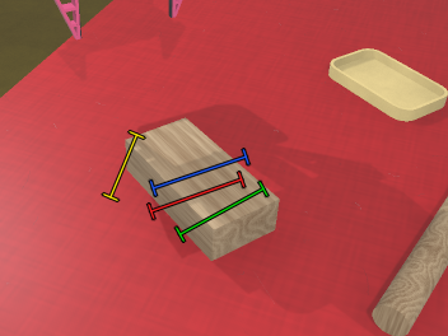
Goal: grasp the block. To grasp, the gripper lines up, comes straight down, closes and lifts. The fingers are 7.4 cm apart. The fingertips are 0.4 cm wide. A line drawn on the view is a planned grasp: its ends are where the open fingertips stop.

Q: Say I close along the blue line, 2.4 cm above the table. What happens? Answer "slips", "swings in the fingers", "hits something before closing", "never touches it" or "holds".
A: holds
